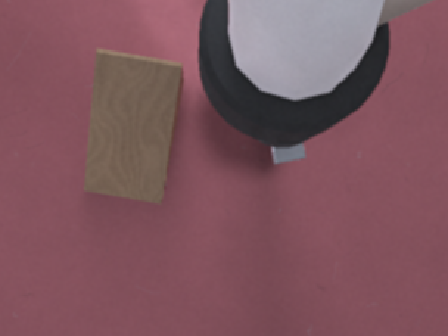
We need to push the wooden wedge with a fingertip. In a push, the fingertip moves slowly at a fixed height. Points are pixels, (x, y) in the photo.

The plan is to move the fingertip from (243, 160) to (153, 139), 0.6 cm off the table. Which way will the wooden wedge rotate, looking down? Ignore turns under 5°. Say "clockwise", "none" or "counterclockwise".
clockwise
